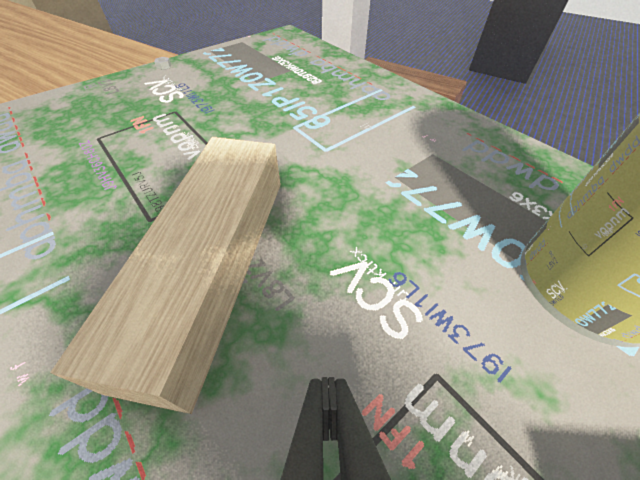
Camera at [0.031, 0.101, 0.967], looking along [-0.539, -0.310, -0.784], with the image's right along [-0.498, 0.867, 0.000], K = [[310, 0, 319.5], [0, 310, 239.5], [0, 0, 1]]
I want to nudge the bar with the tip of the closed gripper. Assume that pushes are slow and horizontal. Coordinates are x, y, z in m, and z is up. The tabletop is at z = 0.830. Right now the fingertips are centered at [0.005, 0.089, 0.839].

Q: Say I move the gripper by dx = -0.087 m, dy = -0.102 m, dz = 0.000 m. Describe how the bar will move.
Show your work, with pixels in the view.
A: The push goes from [327, 390] to [254, 173].
In the view, it goes mostly up.
The center of mass is at [204, 247]. Projected to the push's height, it's at [207, 254].
The push's line passes right of the center of mass.
Pushing up, right of the center of mass, turns it counterclockwise.
Answer: It slides, and turns counterclockwise by about 15° (seen from above).
